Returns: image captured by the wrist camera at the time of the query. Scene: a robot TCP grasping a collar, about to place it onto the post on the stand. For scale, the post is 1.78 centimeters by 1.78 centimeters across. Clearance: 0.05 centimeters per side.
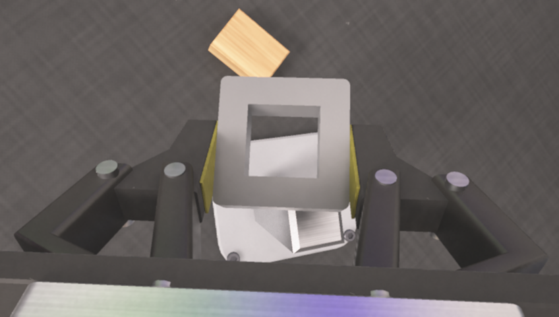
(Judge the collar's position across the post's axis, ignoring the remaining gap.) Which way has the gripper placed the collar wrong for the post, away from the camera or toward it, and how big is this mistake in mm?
Toward the camera, 21 mm.
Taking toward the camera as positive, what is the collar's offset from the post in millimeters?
21 mm
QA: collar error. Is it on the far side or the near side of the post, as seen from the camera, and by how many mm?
Near side, 21 mm
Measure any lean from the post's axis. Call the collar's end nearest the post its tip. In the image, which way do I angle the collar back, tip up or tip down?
Tip up
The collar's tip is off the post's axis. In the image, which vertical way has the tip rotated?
Down
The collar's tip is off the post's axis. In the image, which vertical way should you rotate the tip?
Up
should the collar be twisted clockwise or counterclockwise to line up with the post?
counterclockwise
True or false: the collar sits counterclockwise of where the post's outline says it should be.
False.
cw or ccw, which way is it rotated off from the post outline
cw
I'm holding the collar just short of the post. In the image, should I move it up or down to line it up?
down
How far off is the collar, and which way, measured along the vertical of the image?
18 mm toward the top
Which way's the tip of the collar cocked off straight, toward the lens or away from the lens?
Away
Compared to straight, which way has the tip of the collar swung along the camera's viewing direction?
Away from the camera
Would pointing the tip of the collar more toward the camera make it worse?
No
